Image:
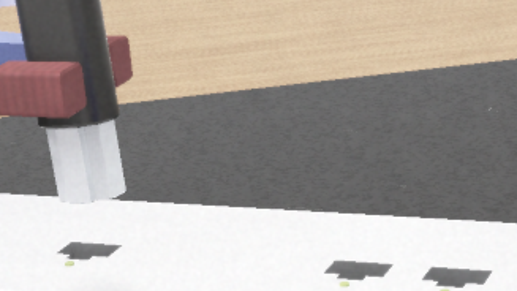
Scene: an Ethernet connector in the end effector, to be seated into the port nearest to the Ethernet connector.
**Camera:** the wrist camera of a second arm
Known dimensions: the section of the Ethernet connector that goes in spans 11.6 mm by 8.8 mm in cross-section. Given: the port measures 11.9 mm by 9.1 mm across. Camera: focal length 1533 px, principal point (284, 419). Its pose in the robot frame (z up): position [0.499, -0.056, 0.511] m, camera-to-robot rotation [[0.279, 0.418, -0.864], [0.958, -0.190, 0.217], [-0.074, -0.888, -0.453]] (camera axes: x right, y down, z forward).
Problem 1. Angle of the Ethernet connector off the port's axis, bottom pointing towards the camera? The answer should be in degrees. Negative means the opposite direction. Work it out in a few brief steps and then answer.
If it were straight, the Ethernet connector would be seen about 72° from end-on
It's seen about 79° from end-on
Its back end leans 79 - 72 = 7° farther from the camera, so its bottom points closer to the camera
Final answer: 7
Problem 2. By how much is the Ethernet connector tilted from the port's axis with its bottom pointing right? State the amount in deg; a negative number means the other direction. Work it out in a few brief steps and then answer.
Bottom at (93, 197)
30 mm back along its center line: (65, 44)
If it were straight, that would be at (72, 46)
The difference has a component of 6.3 px left
At about 5.26 px/mm, that's 6.3 / 5.26 = 1.2 mm
Its back end leans asin(1.2 / 30) = 2° that way, so its bottom points right
Final answer: 2
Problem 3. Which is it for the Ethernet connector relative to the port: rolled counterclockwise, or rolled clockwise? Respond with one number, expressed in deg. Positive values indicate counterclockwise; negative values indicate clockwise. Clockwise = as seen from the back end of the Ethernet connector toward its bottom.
1
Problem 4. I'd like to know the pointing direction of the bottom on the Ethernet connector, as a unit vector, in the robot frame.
[0.13, 0.02, -0.99]
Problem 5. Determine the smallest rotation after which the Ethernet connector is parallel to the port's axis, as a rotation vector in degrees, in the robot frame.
[-1, 7, 0]
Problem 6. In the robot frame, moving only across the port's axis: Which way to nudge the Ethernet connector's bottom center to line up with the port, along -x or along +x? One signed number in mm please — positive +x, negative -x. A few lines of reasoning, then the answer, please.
Move right ≈ -2.2 mm, along [0.13, 0.99, 0.00]
Move farther from the camera ≈ 1.2 mm, along [-0.99, 0.13, 0.00]
x: -2.2 × 0.13 + 1.2 × -0.99 = -1.5 mm
Final answer: -1.5
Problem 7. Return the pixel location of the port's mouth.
(89, 249)
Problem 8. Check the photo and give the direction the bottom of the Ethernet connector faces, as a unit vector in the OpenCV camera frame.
[0.13, 0.93, 0.35]
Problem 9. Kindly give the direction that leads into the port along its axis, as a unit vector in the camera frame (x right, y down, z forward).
[0.07, 0.89, 0.45]
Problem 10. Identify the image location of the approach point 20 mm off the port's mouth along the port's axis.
(75, 154)
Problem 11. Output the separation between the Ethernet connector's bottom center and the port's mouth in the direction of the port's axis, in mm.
11.2 mm
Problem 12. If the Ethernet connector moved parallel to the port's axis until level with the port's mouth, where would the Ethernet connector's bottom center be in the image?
(100, 250)
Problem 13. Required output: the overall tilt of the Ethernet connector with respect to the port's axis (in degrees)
7°
